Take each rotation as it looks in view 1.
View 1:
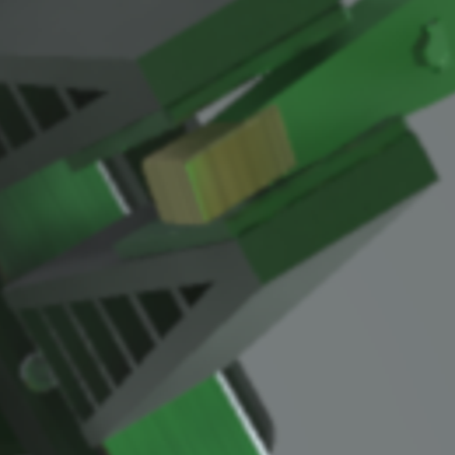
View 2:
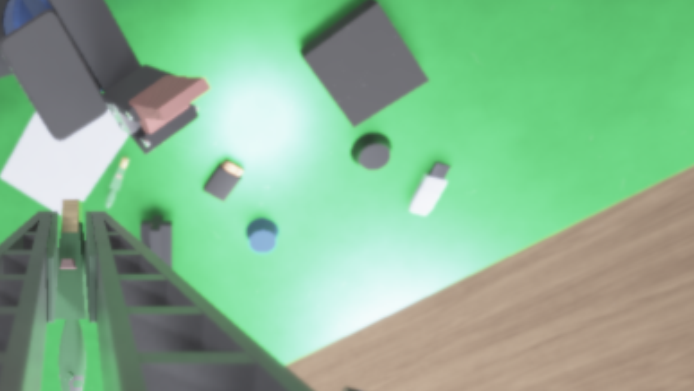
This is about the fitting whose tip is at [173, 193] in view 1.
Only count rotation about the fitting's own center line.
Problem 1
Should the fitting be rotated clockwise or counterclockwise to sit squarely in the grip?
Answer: counterclockwise
